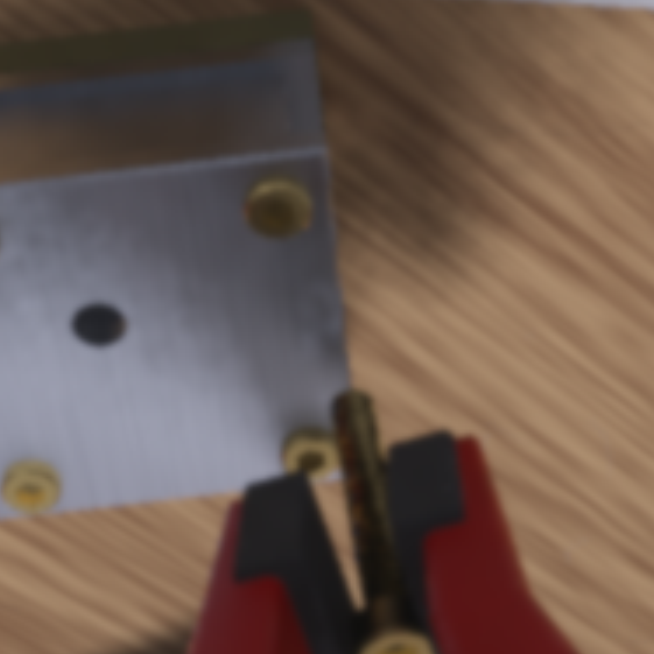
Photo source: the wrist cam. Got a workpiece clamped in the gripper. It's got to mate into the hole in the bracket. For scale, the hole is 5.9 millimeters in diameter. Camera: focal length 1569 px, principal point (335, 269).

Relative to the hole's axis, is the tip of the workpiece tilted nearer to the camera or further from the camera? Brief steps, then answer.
Tip at (351, 403)
30 mm back along its center line: (393, 637)
If it were straight, that would be at (378, 617)
The difference has a component of 22.1 px further from the camera
At about 7.42 px/mm, that's 22.1 / 7.42 = 3.0 mm
Its rear end leans asin(3.0 / 30) = 6° that way, so its tip points nearer to the camera
Final answer: nearer
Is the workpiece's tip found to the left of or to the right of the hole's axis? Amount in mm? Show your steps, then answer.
Tip at (351, 403), hole at (99, 325)
Gap along the axis ≈ 3.9 mm
Pushed straight in, it lands at (348, 379)
Its miss has a component of 247.9 px to the right
Scale that way ≈ 9.43 px/mm
Offset = 247.9 / 9.43 = 26.3 mm
Final answer: right, 26.3 mm
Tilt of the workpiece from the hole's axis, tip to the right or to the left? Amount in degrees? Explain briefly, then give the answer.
Tip at (351, 403)
30 mm back along its center line: (393, 637)
If it were straight, that would be at (378, 617)
The difference has a component of 16.3 px to the right
At about 10.86 px/mm, that's 16.3 / 10.86 = 1.5 mm
Its rear end leans asin(1.5 / 30) = 3° that way, so its tip points to the left
Final answer: left, 3 degrees
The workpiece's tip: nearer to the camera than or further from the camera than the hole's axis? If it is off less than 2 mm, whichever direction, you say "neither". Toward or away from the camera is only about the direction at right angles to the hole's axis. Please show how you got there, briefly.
Tip at (351, 403), hole at (99, 325)
Gap along the axis ≈ 3.9 mm
Pushed straight in, it lands at (348, 379)
Its miss has a component of 62.3 px further from the camera
Scale that way ≈ 7.35 px/mm
Offset = 62.3 / 7.35 = 8.5 mm
Final answer: further
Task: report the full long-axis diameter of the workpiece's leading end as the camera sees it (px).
45 px
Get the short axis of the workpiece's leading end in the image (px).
31 px
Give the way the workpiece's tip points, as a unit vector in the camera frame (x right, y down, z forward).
[-0.12, -0.66, 0.74]
